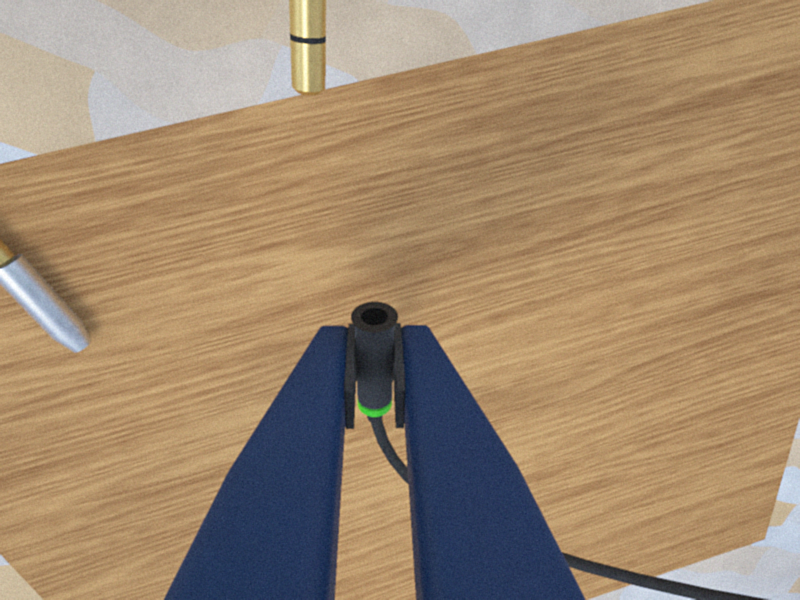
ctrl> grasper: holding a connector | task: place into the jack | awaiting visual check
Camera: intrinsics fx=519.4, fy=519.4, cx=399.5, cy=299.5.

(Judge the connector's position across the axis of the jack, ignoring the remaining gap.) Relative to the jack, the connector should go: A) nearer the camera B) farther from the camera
B
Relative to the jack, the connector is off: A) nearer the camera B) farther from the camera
A
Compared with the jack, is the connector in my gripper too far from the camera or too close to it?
It's too close to the camera.
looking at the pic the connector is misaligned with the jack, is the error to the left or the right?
to the left
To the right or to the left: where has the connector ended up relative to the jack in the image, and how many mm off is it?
To the left, 12.4 mm
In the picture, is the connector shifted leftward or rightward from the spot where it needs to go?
It's shifted leftward.
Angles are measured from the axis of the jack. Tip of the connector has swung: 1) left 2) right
1
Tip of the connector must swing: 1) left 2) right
2
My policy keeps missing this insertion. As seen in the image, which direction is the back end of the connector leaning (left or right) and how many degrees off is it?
Right, 4 degrees
